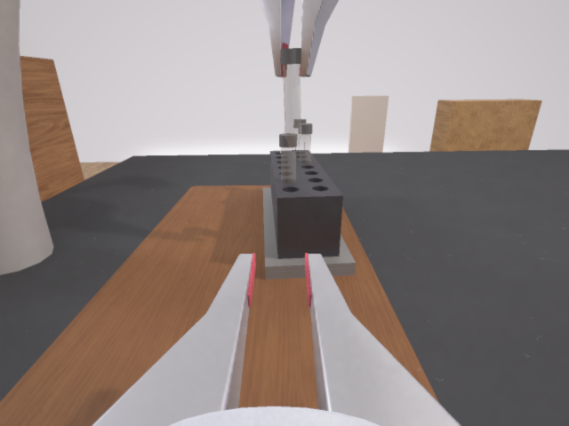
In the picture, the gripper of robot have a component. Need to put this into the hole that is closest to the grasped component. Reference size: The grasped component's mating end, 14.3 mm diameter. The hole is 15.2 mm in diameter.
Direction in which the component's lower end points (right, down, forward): [0.03, 0.91, 0.42]
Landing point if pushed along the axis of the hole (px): [293, 186]
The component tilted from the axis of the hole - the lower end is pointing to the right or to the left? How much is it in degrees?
1° right
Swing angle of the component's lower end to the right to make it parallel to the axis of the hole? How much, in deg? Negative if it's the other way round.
-1
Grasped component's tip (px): [293, 150]
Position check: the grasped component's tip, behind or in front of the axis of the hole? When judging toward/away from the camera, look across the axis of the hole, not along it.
Behind
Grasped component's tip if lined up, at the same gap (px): [290, 152]
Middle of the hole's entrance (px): [290, 189]
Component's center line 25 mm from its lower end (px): [292, 121]
